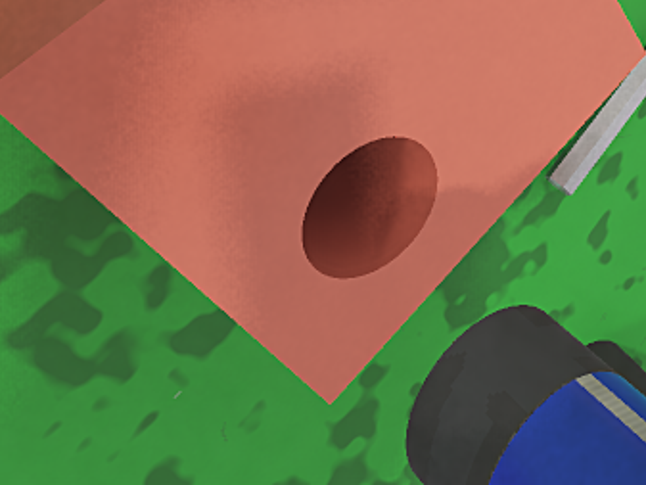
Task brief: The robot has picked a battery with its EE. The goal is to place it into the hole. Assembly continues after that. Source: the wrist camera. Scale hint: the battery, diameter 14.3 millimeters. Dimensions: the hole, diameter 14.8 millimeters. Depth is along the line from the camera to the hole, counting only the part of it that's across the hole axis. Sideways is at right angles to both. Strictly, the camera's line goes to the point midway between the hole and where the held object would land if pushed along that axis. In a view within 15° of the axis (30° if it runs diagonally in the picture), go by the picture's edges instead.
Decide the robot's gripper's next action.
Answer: Move the battery 4 mm up in the image and 3 mm farther from the camera. Then slide it straight in.
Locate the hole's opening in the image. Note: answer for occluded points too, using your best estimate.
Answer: (373, 207)
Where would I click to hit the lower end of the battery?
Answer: (484, 391)
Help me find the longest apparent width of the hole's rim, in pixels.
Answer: 163 px
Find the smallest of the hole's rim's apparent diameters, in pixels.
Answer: 109 px
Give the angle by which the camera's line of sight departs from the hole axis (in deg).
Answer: 41 degrees
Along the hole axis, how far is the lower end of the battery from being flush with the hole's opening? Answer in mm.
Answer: 28 mm
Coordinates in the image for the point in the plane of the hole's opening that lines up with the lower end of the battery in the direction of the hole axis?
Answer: (324, 231)
